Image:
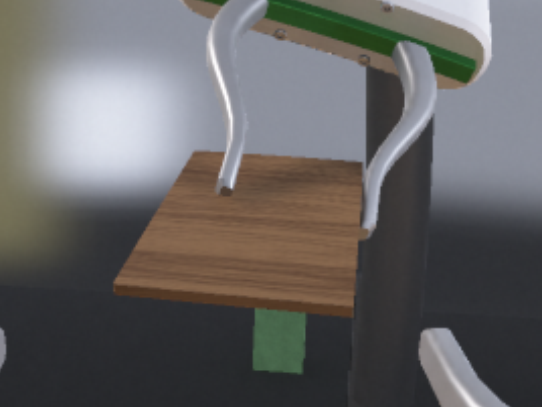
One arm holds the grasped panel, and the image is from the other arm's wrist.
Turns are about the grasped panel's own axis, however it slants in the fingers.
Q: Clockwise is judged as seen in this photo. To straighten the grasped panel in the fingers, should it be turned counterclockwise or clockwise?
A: clockwise
